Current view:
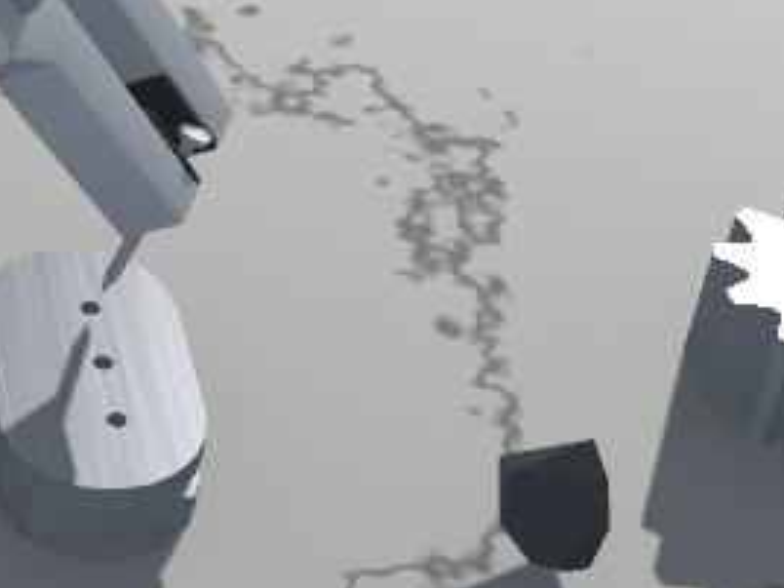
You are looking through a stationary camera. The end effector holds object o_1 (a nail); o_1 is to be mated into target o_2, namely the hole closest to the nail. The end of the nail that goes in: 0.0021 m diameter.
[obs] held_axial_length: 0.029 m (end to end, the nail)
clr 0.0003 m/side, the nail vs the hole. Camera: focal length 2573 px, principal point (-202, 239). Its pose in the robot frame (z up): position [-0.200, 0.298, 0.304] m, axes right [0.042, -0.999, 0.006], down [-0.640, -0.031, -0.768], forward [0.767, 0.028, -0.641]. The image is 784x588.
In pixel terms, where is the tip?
(102, 291)

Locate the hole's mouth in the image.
(90, 307)

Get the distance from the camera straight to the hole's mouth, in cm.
37.4 cm

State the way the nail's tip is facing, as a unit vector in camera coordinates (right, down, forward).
[-0.39, 0.78, 0.49]

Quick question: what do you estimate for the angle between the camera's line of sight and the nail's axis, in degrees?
63°

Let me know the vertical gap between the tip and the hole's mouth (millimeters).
2.3 mm

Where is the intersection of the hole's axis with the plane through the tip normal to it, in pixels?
(91, 295)

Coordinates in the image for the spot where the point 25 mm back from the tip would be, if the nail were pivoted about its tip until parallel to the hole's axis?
(116, 155)

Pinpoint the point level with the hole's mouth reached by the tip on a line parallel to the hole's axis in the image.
(100, 303)

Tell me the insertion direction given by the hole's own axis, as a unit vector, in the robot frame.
[0.00, 0.00, -1.00]

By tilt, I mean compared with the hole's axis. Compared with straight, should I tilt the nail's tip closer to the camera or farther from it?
Farther from the camera.

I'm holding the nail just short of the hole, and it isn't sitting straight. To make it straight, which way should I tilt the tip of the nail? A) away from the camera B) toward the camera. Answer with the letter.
A

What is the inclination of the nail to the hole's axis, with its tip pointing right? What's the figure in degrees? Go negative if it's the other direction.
-21

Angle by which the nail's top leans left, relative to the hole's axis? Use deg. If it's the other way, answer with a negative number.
-21

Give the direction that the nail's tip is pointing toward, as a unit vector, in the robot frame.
[-0.13, 0.38, -0.91]

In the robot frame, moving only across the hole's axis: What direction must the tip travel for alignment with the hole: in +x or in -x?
-x
